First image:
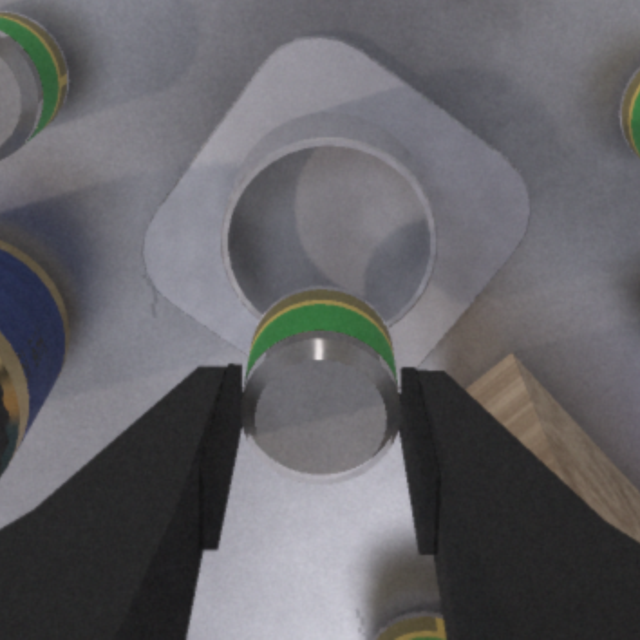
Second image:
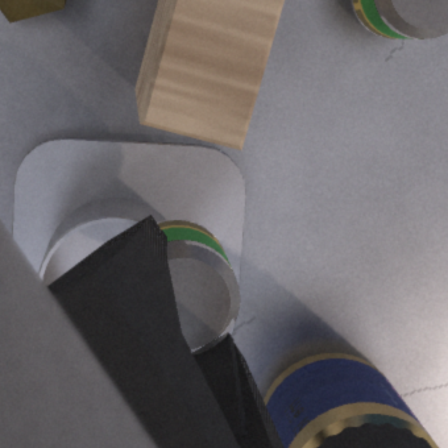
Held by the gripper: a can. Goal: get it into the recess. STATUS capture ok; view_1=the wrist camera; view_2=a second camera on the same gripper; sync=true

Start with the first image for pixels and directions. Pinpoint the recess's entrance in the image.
[329, 244]

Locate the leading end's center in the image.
[321, 347]

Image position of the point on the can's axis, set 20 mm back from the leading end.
[320, 406]

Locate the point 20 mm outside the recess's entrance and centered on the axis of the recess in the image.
[329, 289]

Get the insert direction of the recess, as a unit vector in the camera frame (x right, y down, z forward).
[0.01, -0.27, 0.96]

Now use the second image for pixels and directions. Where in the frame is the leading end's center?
[174, 266]

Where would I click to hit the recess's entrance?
[113, 291]

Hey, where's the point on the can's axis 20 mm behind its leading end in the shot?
[181, 297]

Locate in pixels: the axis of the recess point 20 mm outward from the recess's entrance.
[112, 325]

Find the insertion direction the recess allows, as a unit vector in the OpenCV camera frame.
[-0.05, -0.15, 0.99]

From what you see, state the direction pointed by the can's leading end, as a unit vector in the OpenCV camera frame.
[-0.05, -0.15, 0.99]

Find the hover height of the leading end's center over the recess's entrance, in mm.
5.3 mm

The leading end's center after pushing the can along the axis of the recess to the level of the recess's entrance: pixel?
[173, 259]

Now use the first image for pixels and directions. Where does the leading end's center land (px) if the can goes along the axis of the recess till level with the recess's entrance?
[322, 334]

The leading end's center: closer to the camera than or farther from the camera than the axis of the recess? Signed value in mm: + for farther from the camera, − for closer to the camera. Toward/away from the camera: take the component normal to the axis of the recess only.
14.6

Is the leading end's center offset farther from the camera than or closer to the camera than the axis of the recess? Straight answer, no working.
farther

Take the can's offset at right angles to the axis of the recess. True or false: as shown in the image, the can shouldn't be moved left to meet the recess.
True

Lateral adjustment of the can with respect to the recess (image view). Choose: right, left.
Right

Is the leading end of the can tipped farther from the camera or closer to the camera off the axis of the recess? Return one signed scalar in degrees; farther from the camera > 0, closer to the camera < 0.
0
